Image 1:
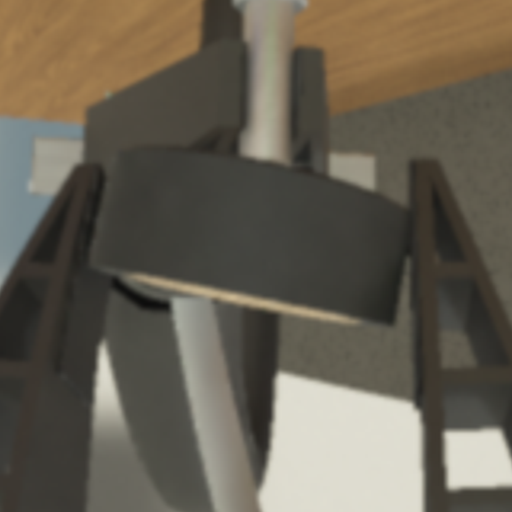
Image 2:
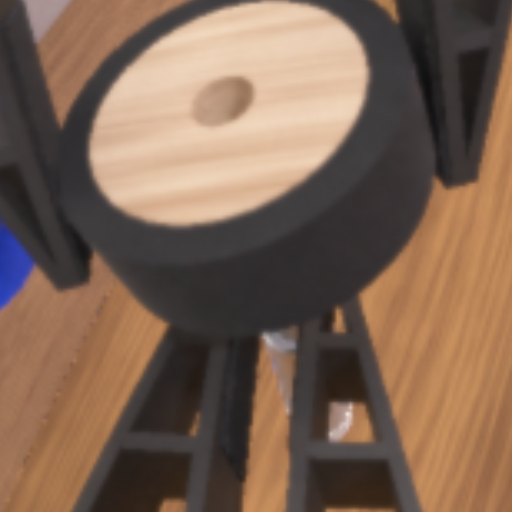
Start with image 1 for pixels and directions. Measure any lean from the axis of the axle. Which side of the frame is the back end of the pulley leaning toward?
Left
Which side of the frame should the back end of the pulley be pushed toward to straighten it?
Right
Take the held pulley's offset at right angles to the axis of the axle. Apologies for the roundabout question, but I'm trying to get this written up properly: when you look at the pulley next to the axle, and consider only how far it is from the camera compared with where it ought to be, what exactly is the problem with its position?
It's too close to the camera
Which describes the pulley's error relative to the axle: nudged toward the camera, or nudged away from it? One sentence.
It's nudged toward the camera.
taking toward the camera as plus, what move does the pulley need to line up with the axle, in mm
-2.9 mm
